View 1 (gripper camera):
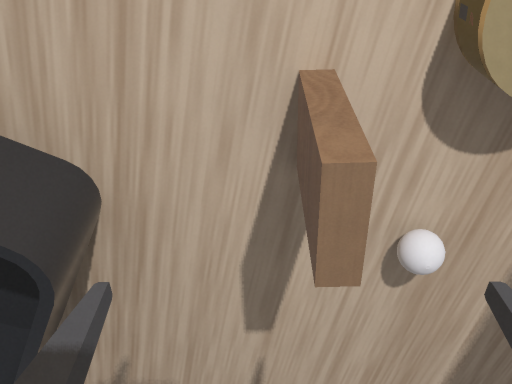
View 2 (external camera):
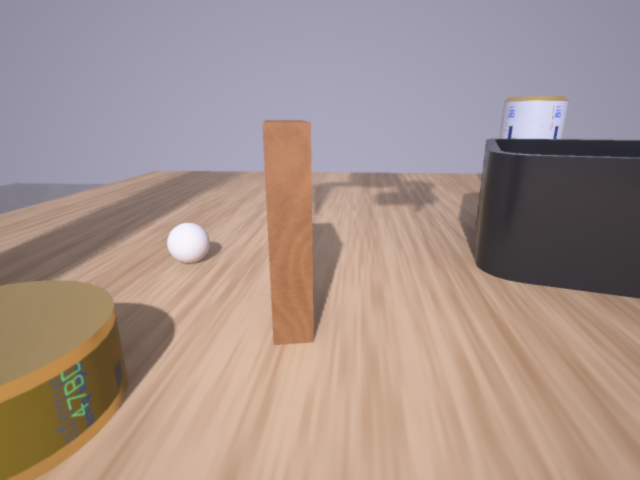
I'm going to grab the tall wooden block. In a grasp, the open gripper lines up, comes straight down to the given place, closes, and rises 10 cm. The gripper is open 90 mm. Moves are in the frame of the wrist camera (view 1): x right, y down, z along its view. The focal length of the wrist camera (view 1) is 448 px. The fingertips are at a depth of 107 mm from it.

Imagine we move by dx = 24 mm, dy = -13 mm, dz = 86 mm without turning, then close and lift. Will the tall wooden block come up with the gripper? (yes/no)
yes

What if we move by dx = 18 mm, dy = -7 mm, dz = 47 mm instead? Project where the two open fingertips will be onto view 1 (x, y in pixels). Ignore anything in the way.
(208, 239) and (470, 238)
